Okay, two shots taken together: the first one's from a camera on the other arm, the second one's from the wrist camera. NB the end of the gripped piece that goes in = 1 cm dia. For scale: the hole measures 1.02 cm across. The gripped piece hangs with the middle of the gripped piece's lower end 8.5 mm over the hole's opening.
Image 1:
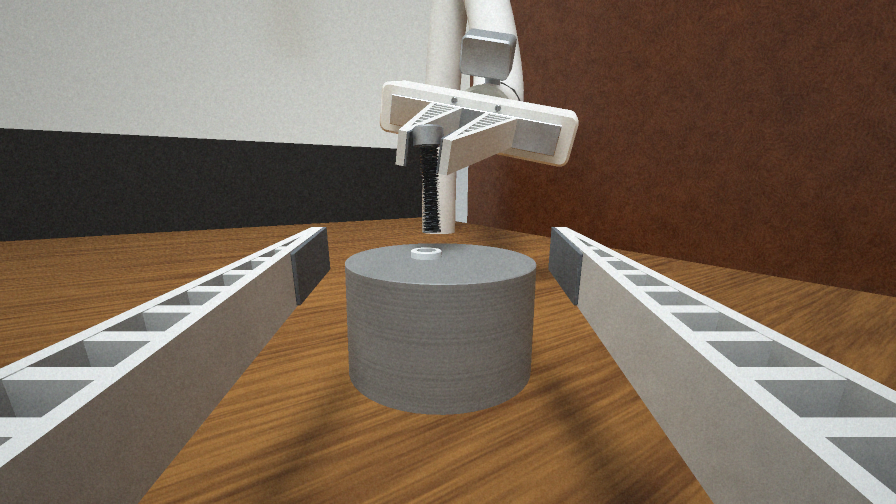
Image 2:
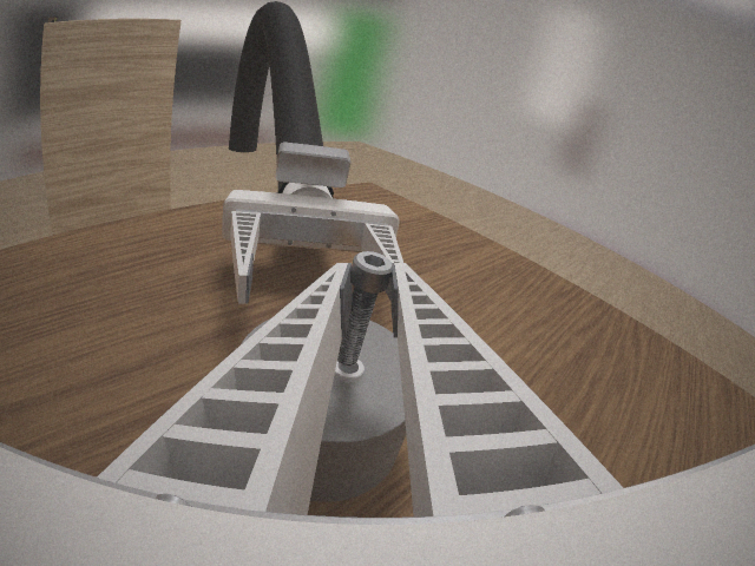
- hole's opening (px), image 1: [426, 250]
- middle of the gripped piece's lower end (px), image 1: [431, 232]
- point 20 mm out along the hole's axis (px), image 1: [426, 210]
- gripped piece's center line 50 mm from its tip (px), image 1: [428, 132]
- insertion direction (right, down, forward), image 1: [-0.01, 0.98, 0.19]
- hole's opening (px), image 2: [348, 366]
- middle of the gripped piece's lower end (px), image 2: [346, 359]
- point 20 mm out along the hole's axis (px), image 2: [354, 333]
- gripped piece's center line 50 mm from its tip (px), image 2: [372, 266]
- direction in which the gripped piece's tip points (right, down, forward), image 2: [-0.25, 0.81, 0.53]
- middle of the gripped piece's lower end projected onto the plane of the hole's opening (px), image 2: [344, 372]
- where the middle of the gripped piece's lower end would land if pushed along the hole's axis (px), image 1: [431, 248]
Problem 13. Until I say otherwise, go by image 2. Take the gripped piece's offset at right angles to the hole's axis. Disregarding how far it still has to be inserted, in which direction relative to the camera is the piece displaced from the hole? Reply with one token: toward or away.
toward
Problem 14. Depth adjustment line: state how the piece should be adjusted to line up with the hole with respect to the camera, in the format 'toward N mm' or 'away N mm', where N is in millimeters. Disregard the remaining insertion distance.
away 5 mm
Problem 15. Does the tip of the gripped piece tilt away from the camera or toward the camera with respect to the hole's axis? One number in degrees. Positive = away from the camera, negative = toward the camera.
2.5
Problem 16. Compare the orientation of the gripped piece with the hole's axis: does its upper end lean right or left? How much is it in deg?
right, 3.3 degrees
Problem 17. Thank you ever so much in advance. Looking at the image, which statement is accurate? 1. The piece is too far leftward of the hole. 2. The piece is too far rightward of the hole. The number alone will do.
1
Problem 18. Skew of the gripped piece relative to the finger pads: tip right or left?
left
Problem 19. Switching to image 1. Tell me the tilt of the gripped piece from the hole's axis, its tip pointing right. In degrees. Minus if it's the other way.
2.4
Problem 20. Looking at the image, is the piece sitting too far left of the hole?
No
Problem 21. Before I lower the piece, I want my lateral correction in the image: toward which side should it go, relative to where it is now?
The left.
